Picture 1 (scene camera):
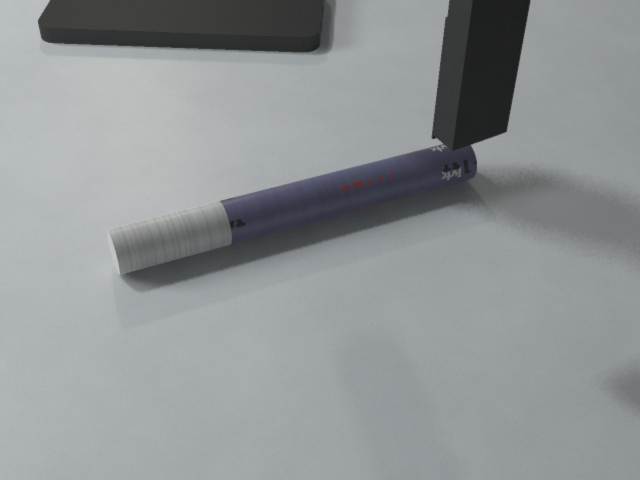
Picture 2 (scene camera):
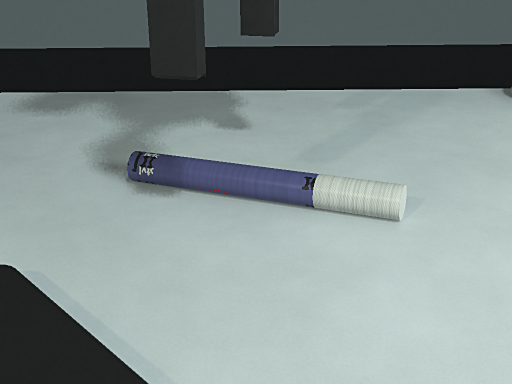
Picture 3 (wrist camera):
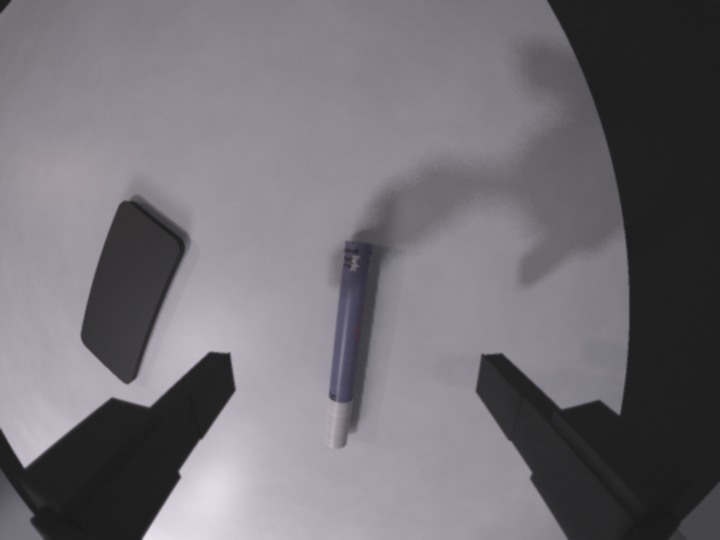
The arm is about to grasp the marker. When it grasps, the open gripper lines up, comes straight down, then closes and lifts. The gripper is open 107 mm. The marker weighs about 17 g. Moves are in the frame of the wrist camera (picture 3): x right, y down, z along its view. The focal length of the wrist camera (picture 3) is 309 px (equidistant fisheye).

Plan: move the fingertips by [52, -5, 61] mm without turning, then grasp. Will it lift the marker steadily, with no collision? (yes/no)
no

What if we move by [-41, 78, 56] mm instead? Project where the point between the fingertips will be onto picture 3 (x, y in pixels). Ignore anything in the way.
[295, 453]

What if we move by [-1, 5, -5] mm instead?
[352, 394]
